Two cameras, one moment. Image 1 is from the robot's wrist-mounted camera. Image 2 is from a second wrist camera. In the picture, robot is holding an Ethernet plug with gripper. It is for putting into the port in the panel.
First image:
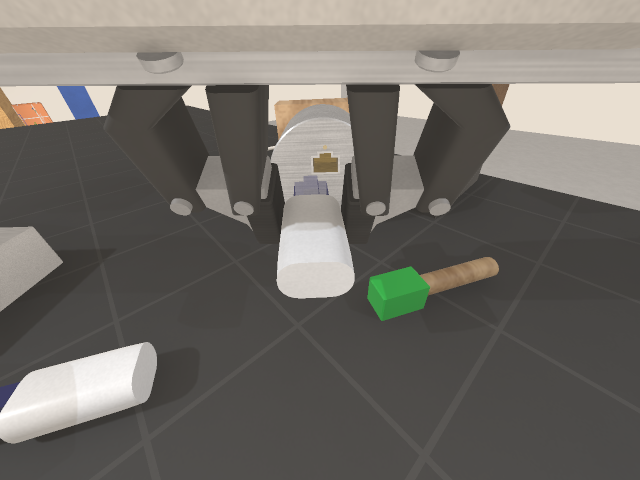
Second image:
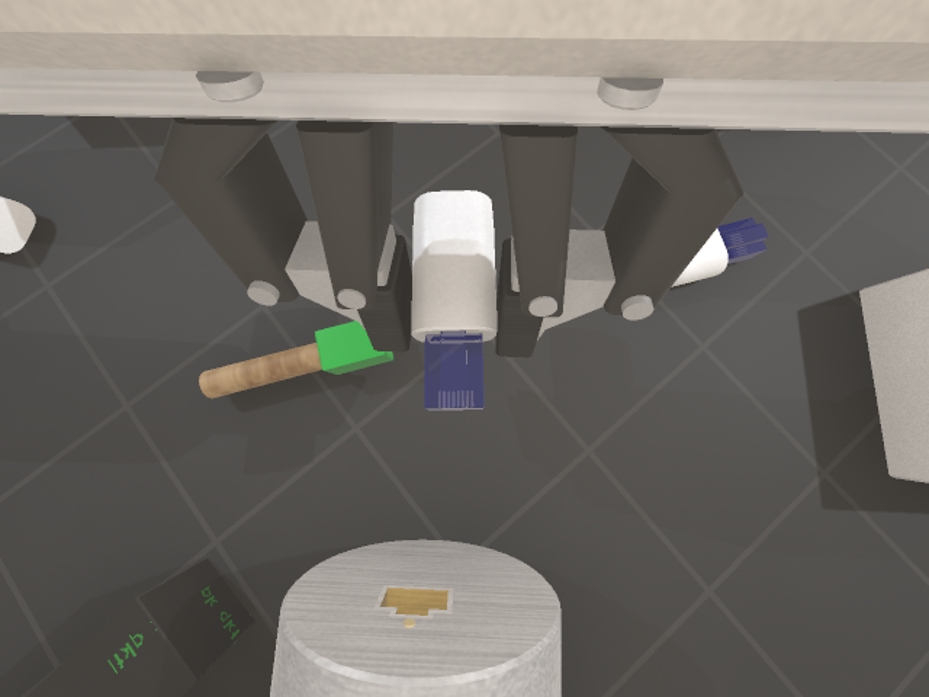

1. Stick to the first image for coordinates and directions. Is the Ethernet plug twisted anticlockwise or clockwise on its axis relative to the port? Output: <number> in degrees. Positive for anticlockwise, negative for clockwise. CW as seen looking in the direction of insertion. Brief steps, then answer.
Across its leading end, its midline runs from [295, 189] to [326, 188]
Matched to the port, that would run from [295, 190] to [326, 188]
So it's rolled about 2° clockwise
=> -2
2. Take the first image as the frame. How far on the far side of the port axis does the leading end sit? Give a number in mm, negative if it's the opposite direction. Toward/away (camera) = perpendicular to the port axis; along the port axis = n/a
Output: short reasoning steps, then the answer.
The first image: leading end at [310, 189], port at [325, 165]
The second image: leading end at [455, 409], port at [415, 598]
Let g be the gap along the axis, d the offset away from the first image's camera, and s the offset to the right in the first image
s ≈ -6.1 mm
In the first image it looks 8.4 mm out along the axis: 0.33 g + 0.94 d + 0.07 s = 8.4
In the second image it looks 31.3 mm out along the axis: 0.91 g + 0.42 d + 0.07 s = 31.3
Solving: g = 36.4 mm, d = -3.4 mm
=> -3.4
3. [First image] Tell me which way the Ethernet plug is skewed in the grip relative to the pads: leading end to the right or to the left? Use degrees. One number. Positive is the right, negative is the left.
-4
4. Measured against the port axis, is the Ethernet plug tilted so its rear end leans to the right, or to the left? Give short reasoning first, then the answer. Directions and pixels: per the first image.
Leading end at [310, 189]
30 mm back along its center line: [313, 238]
If it were straight, that would be at [306, 235]
The difference has a component of 6.8 px to the right
At about 3.64 px/mm, that's 6.8 / 3.64 = 1.9 mm
Its rear end leans asin(1.9 / 30) = 4° that way, so its leading end points to the left
=> right
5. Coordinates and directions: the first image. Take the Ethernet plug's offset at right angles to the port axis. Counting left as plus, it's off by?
6.1 mm
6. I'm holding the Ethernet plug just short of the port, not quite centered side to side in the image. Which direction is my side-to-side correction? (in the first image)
Rightward.
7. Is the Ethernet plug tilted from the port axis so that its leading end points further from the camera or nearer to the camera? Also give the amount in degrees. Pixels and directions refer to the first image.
nearer, 2 degrees
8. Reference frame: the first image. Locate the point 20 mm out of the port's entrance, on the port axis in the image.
[326, 180]
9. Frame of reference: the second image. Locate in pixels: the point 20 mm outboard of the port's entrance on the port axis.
[422, 489]
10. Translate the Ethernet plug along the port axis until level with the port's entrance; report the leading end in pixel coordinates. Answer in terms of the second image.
[445, 609]
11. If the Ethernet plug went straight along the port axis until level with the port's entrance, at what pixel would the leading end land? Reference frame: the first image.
[313, 158]
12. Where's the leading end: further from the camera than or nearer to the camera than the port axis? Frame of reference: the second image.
nearer
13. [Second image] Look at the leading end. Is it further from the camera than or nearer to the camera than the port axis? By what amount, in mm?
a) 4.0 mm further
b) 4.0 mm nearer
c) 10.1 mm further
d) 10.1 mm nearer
b
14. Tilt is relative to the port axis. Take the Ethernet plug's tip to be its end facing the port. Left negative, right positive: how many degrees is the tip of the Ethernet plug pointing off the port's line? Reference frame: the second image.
3°
